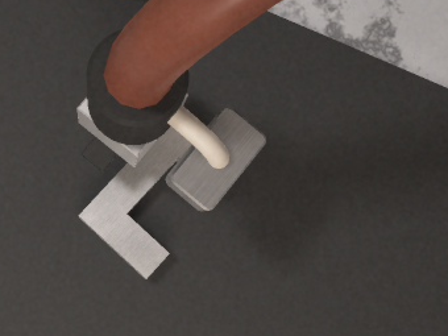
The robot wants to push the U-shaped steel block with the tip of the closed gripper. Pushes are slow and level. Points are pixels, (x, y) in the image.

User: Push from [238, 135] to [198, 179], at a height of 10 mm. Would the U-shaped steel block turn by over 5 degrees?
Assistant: Yes
